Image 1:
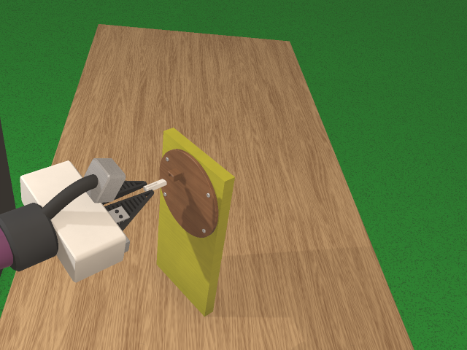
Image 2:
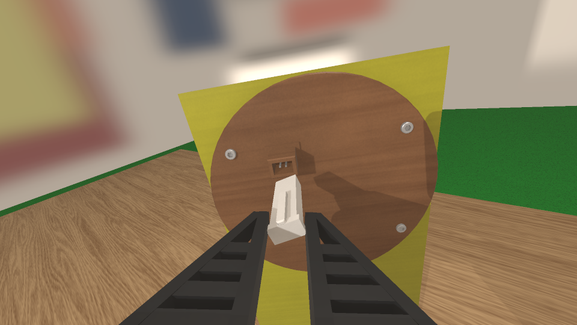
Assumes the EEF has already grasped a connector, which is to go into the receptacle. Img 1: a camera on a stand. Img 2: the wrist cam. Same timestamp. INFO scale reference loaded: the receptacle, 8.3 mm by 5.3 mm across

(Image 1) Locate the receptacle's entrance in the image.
(170, 176)
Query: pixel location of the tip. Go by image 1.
(164, 181)
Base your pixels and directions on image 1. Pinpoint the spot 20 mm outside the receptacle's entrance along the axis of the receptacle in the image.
(156, 182)
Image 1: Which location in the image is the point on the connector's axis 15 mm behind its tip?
(154, 186)
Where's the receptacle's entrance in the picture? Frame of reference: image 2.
(282, 168)
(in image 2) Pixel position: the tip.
(288, 183)
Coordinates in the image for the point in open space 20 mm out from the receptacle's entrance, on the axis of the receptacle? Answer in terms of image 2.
(280, 193)
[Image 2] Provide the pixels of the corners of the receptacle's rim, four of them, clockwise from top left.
(271, 163), (291, 160), (293, 172), (274, 175)
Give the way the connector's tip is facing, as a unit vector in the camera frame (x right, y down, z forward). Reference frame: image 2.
[0.02, -0.41, 0.91]
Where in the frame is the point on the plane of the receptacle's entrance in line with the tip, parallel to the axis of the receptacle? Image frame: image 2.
(288, 172)
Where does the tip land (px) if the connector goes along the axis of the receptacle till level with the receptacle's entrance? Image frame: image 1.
(171, 179)
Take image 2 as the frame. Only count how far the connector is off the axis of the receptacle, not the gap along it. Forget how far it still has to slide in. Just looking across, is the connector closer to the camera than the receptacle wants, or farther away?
farther away
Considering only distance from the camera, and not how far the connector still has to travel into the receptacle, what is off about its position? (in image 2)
It is too far from the camera
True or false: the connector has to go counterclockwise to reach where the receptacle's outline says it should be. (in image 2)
False.
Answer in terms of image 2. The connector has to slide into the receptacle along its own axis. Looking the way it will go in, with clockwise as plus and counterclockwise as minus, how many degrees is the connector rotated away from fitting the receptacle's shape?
-15°
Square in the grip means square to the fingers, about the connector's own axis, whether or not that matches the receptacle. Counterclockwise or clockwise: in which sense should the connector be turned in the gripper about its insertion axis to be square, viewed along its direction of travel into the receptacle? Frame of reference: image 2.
Clockwise
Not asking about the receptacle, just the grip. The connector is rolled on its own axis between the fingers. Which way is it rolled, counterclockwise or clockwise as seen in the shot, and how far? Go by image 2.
Counterclockwise, 25°
